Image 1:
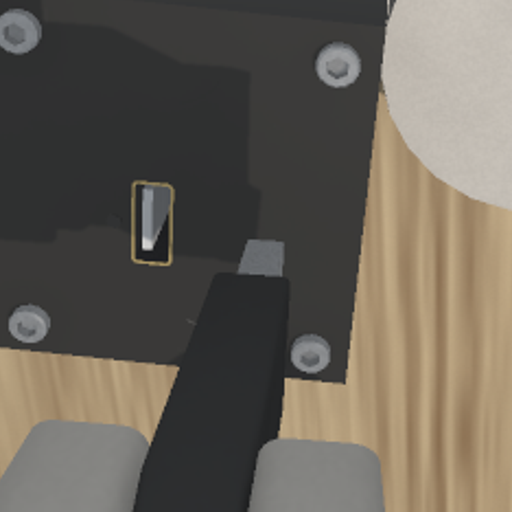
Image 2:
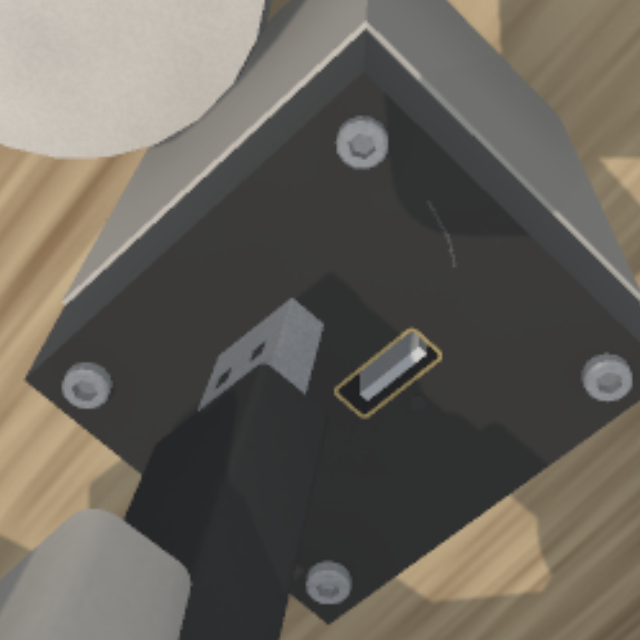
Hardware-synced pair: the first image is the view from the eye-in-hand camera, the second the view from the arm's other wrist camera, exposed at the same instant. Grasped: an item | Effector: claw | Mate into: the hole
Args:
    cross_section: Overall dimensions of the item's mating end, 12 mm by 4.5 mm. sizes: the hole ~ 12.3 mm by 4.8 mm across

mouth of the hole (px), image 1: (152, 224)
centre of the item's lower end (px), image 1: (263, 284)
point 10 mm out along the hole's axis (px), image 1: (130, 271)
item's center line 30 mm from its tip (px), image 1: (218, 461)
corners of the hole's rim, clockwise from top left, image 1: (135, 183), (170, 186), (168, 263), (134, 259)
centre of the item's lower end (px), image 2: (270, 339)
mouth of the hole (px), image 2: (387, 373)
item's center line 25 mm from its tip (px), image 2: (200, 551)
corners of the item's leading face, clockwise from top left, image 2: (218, 355), (292, 295), (325, 323), (249, 381)
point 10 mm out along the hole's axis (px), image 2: (388, 432)
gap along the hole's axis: 10.6 mm
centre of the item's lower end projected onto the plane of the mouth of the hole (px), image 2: (280, 284)
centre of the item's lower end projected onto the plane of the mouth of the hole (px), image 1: (275, 233)
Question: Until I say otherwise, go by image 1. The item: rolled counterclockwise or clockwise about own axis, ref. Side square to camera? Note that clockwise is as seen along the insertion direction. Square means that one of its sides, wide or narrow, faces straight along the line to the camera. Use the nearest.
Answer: counterclockwise
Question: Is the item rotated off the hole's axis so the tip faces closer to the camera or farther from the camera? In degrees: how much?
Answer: farther, 9 degrees
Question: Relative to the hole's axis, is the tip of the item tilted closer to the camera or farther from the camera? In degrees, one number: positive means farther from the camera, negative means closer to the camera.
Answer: 9
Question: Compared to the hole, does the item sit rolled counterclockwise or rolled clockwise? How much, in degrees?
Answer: counterclockwise, 2 degrees
